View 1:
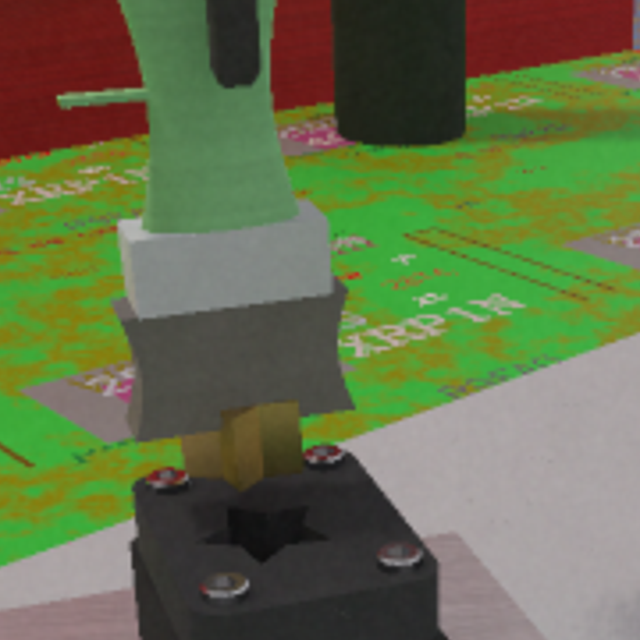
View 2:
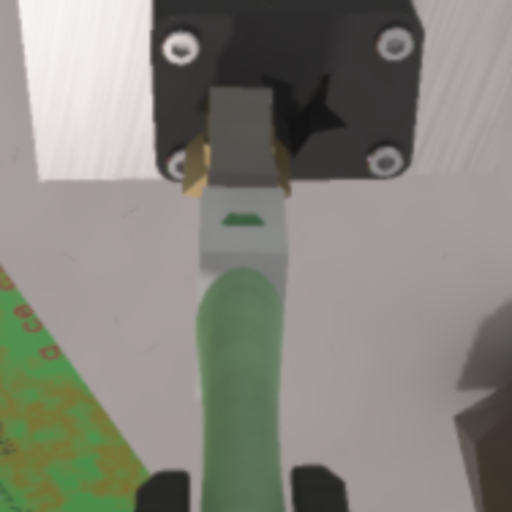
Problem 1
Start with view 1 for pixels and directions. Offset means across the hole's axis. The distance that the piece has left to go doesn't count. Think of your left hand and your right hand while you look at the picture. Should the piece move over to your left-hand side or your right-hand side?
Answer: It should move over to the right-hand side.

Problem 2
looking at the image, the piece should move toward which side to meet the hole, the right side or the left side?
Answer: the right side

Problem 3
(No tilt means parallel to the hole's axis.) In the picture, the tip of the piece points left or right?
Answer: right

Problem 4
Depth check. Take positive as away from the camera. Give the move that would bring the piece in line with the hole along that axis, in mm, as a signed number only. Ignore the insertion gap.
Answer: -10.4

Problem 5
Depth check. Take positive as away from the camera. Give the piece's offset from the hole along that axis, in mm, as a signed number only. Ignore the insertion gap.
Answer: +10.4
